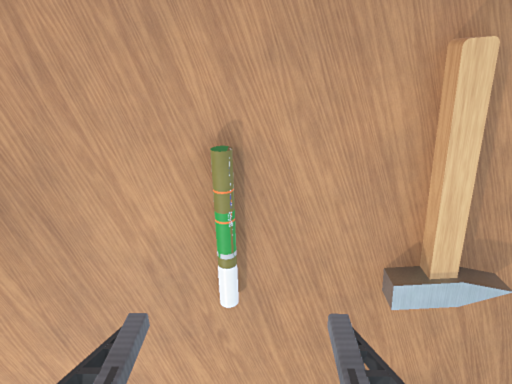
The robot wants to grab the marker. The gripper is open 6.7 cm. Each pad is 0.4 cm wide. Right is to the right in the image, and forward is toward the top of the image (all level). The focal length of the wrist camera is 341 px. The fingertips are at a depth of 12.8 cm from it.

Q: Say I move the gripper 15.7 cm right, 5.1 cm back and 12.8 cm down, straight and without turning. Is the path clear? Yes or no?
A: Yes

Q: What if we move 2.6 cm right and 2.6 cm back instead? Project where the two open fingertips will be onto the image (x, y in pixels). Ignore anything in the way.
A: (220, 370) and (386, 371)
